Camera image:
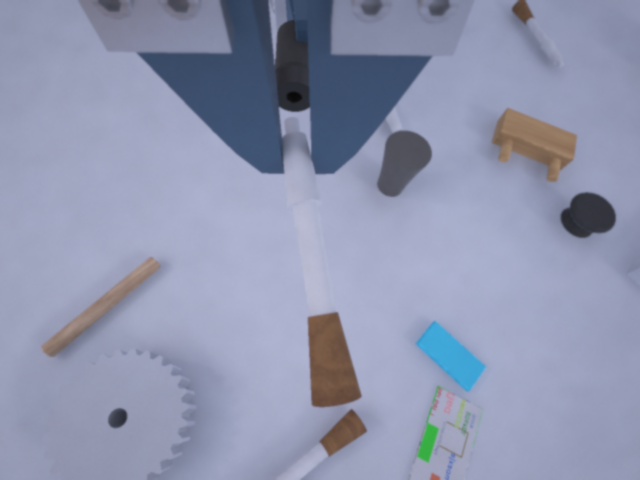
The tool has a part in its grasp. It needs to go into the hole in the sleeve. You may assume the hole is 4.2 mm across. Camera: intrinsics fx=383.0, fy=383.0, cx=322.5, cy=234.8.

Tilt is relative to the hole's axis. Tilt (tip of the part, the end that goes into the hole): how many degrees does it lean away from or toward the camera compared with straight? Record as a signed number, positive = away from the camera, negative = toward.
-10°

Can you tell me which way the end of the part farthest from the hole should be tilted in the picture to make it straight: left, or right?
Left

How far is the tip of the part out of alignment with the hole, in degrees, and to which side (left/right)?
10 degrees, left

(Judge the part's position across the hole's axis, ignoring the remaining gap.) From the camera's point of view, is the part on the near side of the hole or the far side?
The near side.

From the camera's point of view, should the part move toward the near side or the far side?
Toward the far side.

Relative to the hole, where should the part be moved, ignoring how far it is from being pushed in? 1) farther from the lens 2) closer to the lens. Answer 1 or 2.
1
